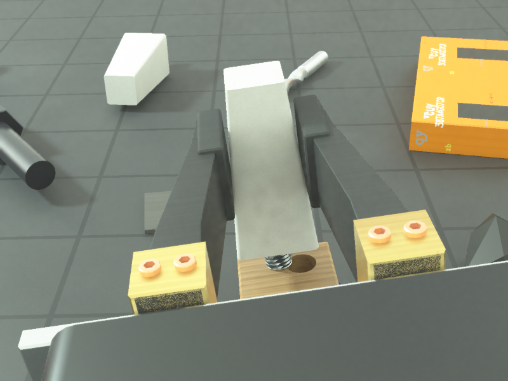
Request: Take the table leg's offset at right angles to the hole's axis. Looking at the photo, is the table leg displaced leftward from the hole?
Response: Yes
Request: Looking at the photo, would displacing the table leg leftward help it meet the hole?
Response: No
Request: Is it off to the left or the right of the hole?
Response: left
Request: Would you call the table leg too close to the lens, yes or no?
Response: No
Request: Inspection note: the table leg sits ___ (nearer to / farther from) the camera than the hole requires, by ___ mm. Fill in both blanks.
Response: Farther from, 2 mm
